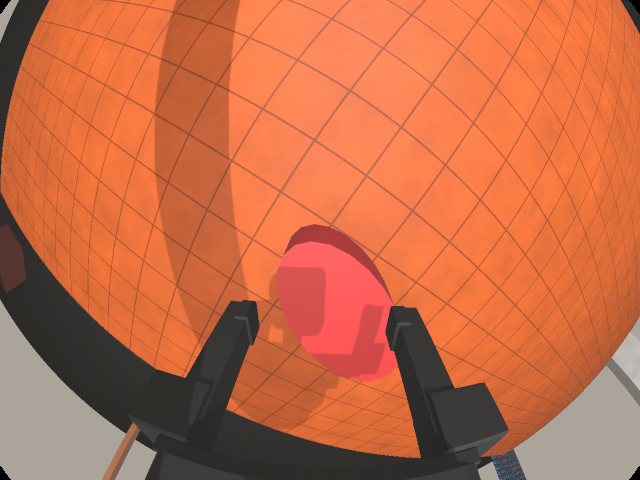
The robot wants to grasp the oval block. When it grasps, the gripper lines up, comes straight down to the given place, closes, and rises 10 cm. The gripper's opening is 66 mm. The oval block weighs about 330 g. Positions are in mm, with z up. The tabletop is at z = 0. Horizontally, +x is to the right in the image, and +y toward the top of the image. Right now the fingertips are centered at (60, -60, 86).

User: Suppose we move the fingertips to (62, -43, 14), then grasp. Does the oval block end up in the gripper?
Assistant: No.

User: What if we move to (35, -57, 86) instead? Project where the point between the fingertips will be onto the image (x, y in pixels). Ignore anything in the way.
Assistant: (272, 311)

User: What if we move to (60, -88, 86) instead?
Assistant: (322, 356)

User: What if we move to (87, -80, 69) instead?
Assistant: (367, 327)
